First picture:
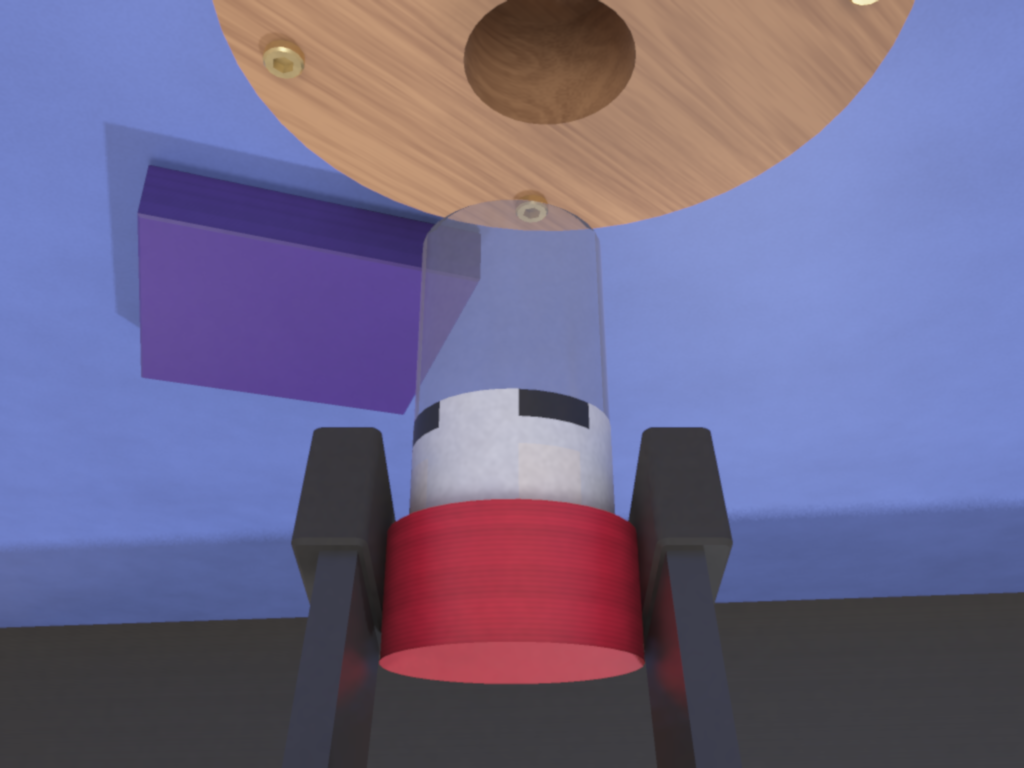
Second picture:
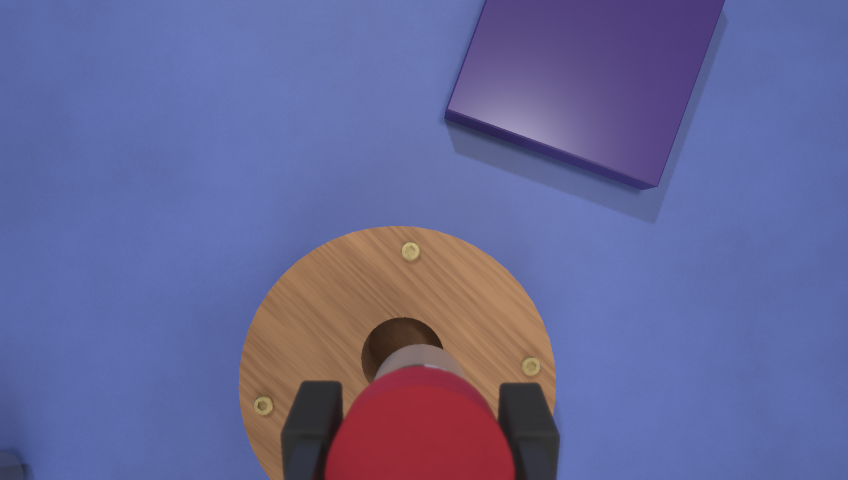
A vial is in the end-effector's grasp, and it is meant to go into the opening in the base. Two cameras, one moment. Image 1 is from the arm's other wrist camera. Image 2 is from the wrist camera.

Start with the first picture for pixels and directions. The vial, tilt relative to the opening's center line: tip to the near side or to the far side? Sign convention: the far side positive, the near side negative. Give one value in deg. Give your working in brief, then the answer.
Tip at [512, 248]
50 mm back along its center line: [512, 621]
If it were straight, that would be at [514, 618]
The difference has a component of 3.4 px to the far side
At about 2.12 px/mm, that's 3.4 / 2.12 = 1.6 mm
Its tail end leans asin(1.6 / 50) = 2° that way, so its tip points to the near side
So: -2
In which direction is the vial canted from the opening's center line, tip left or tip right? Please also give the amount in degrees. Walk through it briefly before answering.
Tip at [512, 248]
50 mm back along its center line: [512, 621]
If it were straight, that would be at [514, 618]
The difference has a component of 2.9 px left
At about 9.0 px/mm, that's 2.9 / 9.0 = 0.3 mm
Its tail end leans asin(0.3 / 50) = 0° that way
So: 0°
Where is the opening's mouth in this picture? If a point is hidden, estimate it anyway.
[549, 62]
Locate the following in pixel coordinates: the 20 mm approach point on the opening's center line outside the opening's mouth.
[552, 163]
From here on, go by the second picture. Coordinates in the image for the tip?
[420, 391]
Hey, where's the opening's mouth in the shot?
[402, 358]
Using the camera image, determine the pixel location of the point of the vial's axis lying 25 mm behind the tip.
[420, 421]
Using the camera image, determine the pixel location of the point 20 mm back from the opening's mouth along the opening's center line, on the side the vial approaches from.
[399, 374]
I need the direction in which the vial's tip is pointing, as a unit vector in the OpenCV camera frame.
[0.00, 0.03, 1.00]
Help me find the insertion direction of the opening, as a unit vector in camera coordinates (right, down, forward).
[0.00, 0.00, 1.00]
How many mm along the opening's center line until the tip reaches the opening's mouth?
35.3 mm
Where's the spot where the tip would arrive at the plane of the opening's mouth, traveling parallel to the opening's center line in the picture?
[421, 360]
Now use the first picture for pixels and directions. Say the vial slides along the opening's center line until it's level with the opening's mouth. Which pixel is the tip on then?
[510, 61]
